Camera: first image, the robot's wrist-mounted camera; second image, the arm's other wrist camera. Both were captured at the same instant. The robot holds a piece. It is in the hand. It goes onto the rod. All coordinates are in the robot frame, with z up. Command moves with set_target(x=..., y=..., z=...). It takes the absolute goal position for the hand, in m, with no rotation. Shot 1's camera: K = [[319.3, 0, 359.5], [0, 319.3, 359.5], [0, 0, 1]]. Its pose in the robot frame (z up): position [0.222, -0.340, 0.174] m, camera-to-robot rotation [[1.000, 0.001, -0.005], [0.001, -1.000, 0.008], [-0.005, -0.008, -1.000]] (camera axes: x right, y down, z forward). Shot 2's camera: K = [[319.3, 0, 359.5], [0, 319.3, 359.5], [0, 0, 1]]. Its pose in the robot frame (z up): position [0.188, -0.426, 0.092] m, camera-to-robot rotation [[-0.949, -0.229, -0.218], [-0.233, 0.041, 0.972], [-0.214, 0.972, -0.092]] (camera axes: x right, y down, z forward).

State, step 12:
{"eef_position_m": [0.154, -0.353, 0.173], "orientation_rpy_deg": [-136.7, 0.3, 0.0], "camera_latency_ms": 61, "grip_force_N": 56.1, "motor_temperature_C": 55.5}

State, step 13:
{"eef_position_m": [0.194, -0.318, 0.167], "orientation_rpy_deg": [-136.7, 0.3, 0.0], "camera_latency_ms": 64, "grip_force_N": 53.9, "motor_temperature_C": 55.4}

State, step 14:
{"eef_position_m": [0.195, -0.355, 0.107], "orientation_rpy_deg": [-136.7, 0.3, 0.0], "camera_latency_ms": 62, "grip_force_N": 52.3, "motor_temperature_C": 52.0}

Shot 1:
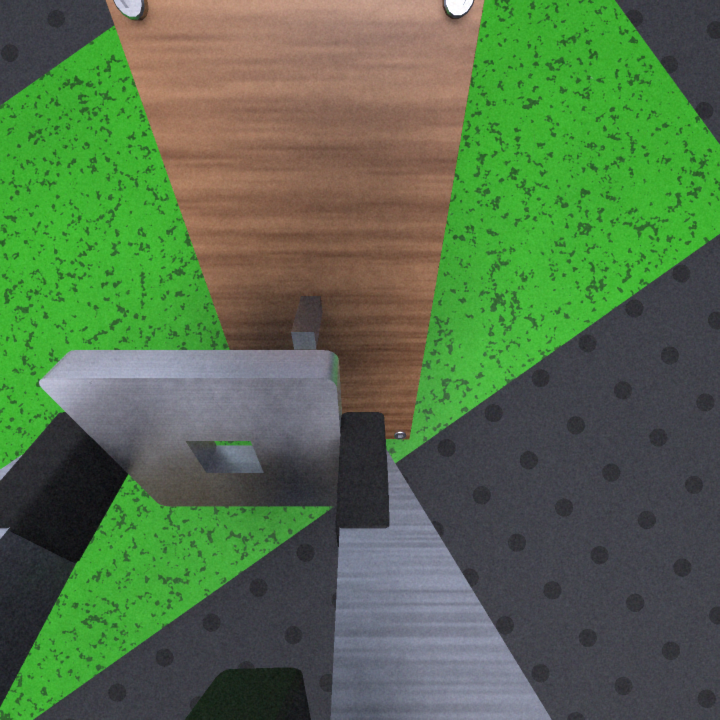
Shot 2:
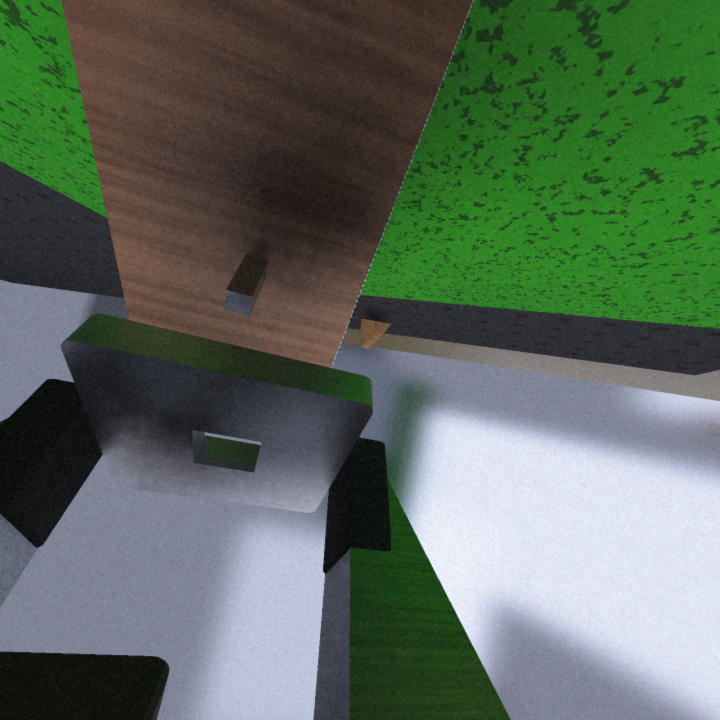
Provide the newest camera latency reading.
62 ms
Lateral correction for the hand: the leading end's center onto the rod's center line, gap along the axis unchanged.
set_target(x=0.204, y=-0.358, z=0.105)
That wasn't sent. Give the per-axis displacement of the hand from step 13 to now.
[0.001, -0.037, -0.060]
